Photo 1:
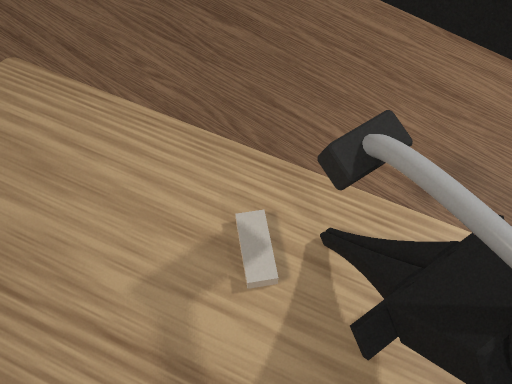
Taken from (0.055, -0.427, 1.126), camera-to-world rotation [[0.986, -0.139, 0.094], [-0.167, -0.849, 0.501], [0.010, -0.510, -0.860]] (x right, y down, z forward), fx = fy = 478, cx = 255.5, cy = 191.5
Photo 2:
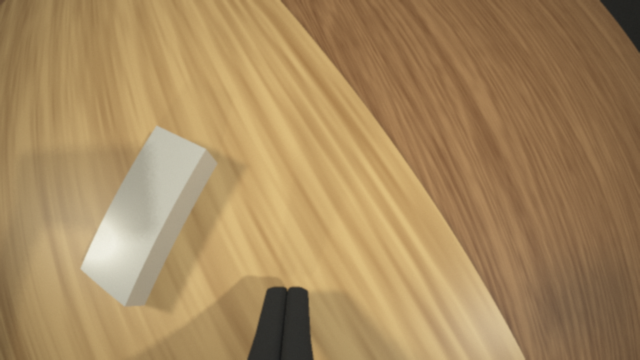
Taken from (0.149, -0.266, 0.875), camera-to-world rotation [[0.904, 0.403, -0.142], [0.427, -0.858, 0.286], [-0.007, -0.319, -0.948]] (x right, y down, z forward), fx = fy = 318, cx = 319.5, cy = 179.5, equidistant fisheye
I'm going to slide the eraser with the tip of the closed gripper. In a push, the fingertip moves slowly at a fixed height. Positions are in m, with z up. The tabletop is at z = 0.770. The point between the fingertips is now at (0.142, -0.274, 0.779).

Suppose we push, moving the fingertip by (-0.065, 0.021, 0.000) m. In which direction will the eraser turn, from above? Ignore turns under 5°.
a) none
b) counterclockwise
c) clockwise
b

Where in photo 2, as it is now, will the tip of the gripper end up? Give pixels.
(157, 154)
